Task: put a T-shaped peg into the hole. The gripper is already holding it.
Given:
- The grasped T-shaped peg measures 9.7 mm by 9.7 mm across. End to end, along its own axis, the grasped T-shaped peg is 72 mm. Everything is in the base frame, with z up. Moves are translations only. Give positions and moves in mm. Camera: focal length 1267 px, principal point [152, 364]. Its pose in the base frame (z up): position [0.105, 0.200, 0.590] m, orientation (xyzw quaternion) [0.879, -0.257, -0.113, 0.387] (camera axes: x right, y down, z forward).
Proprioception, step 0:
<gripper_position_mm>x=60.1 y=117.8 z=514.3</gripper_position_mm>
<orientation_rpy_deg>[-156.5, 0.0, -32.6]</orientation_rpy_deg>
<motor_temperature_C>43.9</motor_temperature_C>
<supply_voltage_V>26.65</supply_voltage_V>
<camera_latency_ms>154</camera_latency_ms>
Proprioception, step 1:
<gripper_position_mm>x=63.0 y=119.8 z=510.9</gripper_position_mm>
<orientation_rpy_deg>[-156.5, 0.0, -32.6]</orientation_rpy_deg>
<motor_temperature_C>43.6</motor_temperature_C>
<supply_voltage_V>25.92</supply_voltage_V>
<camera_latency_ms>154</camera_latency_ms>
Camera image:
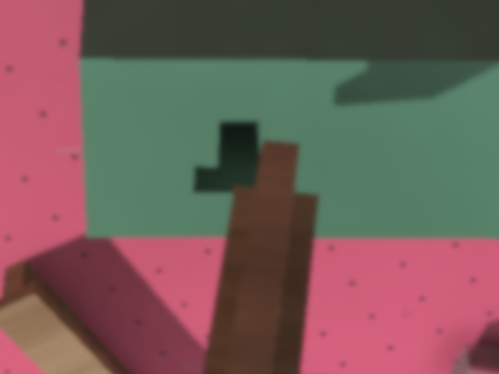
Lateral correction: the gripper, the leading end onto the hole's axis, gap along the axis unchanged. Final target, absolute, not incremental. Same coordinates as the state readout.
x=56.9 y=116.9 z=510.9
